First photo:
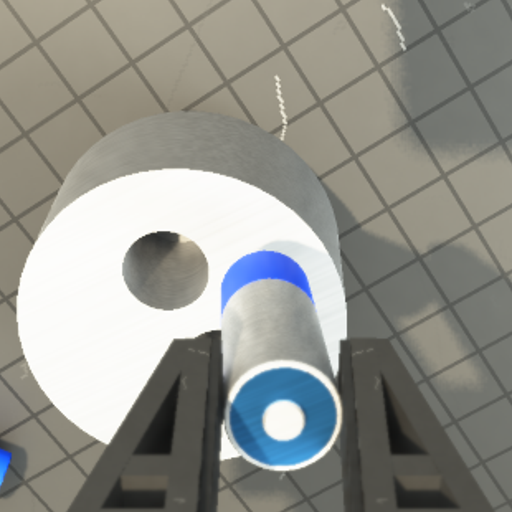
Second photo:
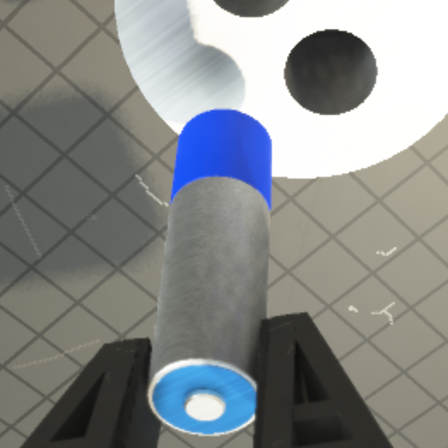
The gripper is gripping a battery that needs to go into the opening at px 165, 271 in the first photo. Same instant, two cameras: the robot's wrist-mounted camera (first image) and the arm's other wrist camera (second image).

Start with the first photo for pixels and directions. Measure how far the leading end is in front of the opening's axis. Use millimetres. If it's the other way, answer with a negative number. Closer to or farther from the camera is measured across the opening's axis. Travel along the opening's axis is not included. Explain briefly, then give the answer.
The first photo: leading end at (265, 293), opening at (165, 271)
The second photo: leading end at (225, 145), opening at (330, 73)
Let g be the gap along the axis, d the offset away from the first photo's camera, and s the offset to the right in the first photo
s ≈ 16.6 mm
In the first photo it looks 0.2 mm out along the axis: 0.43 g + 0.9 d - 0.09 s = 0.2
In the second photo it looks 9.0 mm out along the axis: 0.44 g - 0.9 d - 0.05 s = 9.0
Solving: g = 13.2 mm, d = -4.4 mm
Answer: 4.4
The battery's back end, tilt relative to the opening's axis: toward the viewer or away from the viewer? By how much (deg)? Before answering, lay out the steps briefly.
If it were straight, the battery would be seen about 26° from end-on
It's seen about 17° from end-on
Its back end leans 26 - 17 = 9° toward the viewer, so its leading end points away from the viewer
Answer: 9° toward
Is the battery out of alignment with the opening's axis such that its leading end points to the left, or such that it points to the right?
Left
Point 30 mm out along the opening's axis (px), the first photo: (148, 356)
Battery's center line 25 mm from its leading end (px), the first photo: (272, 346)
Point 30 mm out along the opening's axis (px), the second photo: (340, 170)
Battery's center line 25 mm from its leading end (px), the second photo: (216, 260)
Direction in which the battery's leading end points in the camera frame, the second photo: [0.01, -0.72, 0.70]
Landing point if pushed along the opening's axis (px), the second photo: (227, 104)
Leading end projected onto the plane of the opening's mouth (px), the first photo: (266, 259)
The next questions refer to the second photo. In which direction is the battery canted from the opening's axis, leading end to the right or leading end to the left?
Right
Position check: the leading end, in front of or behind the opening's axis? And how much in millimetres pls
5.2 mm behind
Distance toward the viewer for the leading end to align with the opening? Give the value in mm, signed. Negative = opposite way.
5.2
